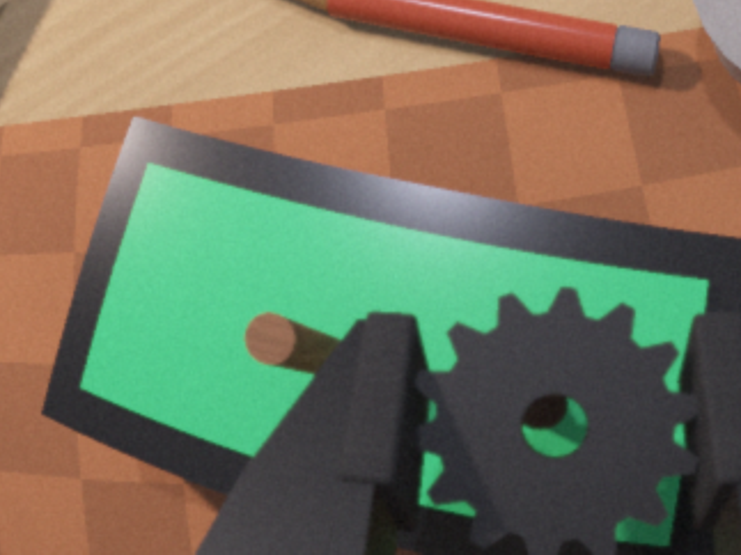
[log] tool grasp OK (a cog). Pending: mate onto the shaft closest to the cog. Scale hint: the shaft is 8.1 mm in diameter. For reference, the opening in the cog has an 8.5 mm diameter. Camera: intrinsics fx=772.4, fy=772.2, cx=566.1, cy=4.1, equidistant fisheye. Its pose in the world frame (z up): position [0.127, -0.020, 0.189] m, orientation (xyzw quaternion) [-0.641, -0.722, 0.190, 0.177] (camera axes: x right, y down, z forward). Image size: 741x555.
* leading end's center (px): (555, 425)
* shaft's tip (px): (539, 402)
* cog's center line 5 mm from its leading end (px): (555, 426)
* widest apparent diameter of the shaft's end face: 58 px
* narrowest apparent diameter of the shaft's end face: 55 px
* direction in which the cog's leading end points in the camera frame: [-0.01, 0.51, 0.86]
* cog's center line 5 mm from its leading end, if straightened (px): (554, 426)
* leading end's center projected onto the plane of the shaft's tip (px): (555, 424)
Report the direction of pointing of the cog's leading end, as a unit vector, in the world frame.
[0.01, 0.00, -1.00]
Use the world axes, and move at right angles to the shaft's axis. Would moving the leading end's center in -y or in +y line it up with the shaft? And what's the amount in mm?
-y, 2.6 mm
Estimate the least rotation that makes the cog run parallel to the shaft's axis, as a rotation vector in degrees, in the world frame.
[0, 0, 0]
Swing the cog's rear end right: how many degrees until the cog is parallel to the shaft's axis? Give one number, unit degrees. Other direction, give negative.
-0.2
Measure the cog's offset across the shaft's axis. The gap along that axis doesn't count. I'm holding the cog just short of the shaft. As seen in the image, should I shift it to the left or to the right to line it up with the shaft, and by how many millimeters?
To the left, 2.2 mm
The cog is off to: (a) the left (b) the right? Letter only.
b
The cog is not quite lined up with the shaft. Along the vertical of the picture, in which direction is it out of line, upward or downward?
Downward
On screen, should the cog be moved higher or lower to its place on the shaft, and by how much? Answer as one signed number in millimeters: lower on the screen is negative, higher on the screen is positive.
+3.2 mm
